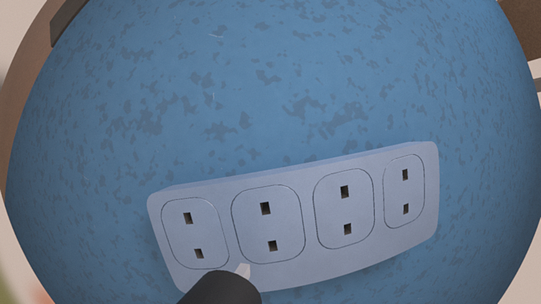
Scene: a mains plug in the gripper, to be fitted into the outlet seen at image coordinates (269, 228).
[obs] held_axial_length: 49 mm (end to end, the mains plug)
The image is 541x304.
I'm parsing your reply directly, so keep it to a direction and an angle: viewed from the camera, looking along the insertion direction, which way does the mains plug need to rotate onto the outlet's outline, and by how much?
counterclockwise 10°
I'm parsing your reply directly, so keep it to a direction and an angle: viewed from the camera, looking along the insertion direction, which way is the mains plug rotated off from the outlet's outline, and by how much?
clockwise 10°
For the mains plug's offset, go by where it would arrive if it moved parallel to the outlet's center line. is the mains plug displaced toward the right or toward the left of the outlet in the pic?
toward the left
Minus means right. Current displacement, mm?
9.0 mm
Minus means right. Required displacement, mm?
-9.0 mm
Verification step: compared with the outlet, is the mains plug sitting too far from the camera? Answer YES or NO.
YES
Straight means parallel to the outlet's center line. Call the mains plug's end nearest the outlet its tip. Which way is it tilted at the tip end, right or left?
right
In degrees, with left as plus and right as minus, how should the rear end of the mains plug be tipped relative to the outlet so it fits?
-13°
